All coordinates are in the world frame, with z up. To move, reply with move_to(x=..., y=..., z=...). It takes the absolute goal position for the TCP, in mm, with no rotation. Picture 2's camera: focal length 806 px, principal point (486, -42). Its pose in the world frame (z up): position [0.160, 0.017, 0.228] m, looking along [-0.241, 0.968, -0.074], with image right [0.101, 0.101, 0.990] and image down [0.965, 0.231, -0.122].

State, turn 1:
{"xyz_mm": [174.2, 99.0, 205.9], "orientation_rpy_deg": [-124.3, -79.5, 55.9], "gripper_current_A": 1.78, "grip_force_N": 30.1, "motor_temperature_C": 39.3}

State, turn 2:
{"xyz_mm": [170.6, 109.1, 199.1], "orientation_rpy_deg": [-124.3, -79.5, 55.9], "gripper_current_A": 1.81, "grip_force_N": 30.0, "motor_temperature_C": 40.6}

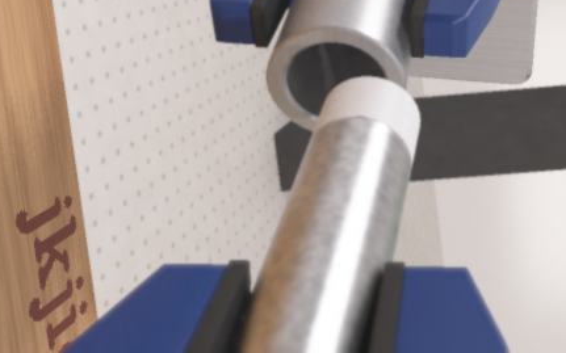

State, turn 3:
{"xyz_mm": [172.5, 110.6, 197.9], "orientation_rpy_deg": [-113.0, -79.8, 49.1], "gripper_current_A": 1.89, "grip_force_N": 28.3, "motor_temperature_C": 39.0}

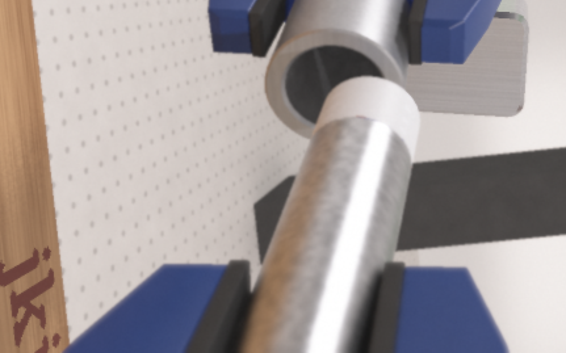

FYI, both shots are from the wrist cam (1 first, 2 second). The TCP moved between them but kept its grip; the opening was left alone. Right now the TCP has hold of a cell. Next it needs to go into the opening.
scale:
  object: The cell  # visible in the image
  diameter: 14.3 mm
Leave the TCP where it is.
move_to(x=172.5, y=110.6, z=197.9)

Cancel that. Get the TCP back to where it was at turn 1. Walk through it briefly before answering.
Now at [172.5, 110.6, 197.9]
Move by [1.7, -11.6, 8.0]
x: 172.5 + 1.7 = 174.2
y: 110.6 - 11.6 = 99.0
z: 197.9 + 8.0 = 205.9
Answer: move_to(x=174.2, y=99.0, z=205.9)

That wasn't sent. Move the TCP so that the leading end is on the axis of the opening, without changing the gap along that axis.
move_to(x=173.2, y=110.9, z=190.7)
